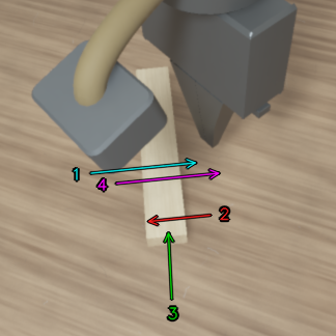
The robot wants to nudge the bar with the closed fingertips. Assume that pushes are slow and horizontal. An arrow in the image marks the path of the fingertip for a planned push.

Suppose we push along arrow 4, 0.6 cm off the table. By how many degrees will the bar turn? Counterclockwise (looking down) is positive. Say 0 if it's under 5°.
39
